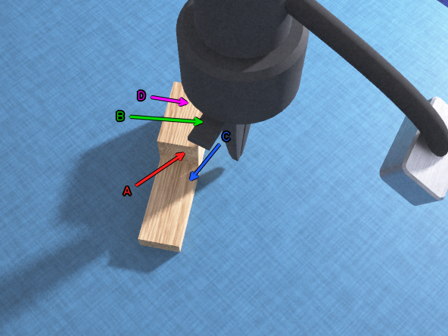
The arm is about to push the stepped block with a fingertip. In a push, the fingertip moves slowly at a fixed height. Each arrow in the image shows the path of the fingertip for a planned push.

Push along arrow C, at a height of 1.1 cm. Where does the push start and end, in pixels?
From [218, 144] to [191, 179]

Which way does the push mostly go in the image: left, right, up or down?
down

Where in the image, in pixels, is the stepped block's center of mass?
[182, 148]

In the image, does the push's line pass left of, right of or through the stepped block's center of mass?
Right of it

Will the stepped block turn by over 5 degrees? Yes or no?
Yes
